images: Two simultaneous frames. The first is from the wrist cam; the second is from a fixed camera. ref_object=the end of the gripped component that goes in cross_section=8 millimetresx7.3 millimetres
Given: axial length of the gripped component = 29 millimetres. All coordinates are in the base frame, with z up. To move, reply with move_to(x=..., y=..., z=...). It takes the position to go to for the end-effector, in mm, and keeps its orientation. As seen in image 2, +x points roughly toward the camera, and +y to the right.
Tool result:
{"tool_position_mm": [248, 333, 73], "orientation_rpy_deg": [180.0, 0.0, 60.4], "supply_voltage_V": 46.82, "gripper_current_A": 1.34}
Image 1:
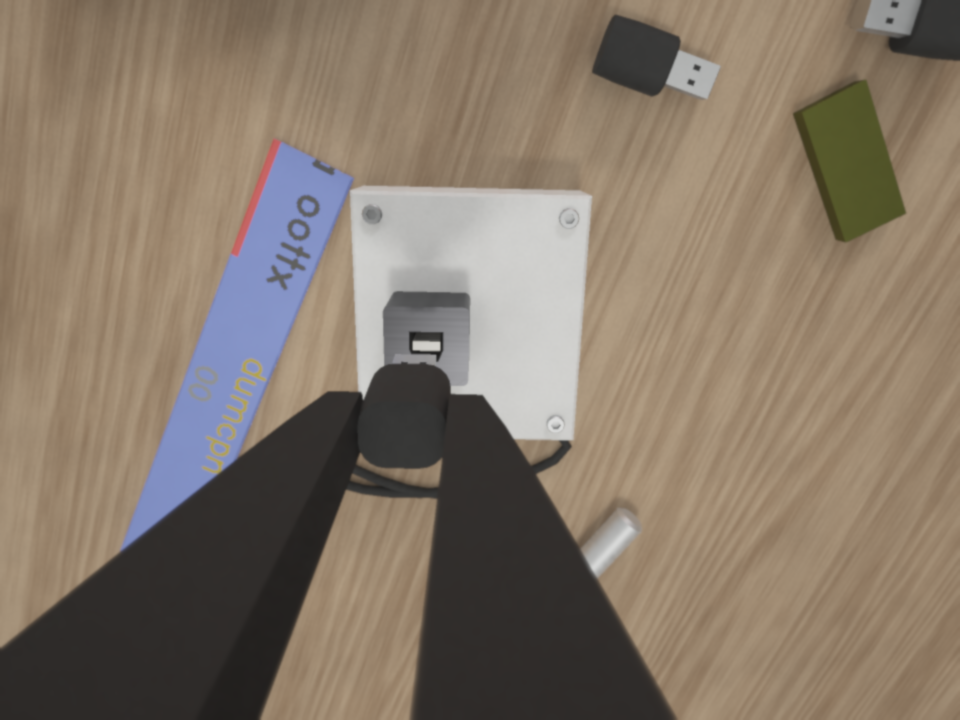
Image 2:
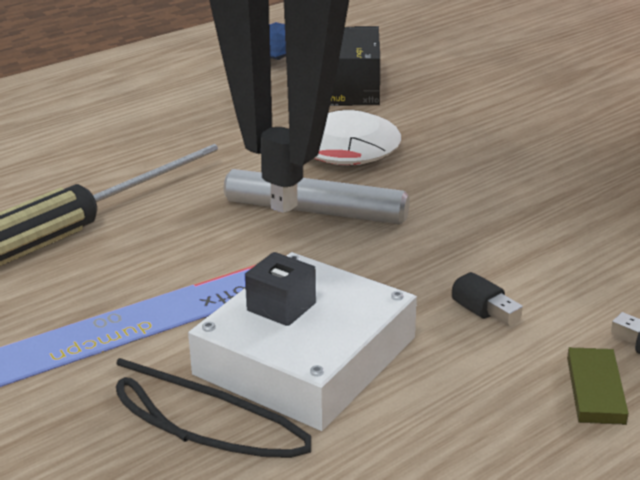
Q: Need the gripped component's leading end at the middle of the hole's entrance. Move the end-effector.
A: move_to(x=251, y=331, z=47)
